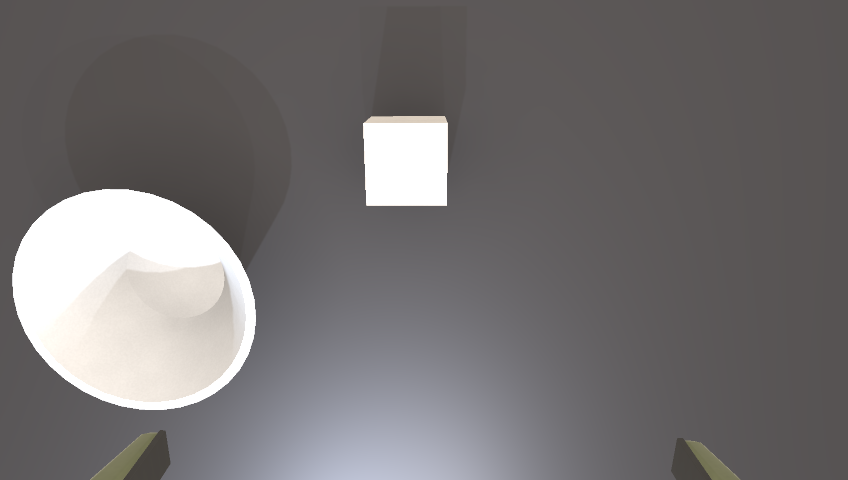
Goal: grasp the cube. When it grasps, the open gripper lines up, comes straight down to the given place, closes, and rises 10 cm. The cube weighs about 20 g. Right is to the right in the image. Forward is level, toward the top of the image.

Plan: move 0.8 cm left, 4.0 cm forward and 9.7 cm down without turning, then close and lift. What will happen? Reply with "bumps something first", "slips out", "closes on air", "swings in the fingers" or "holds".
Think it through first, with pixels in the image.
Open fingertips: (258, 160) and (544, 165)
Their height above the table: 2.5 cm
Way in: clear.
The fingers overlap it by 0.3 cm from their tips.
Width at the pads: 2.7 cm
Once gripped, the pads press on it head-on.
Weight: about 20 g
Center of mass: (407, 158), 0.0 cm horizontally from the middle of where it's gripped
The pads can hold that.
Answer: holds
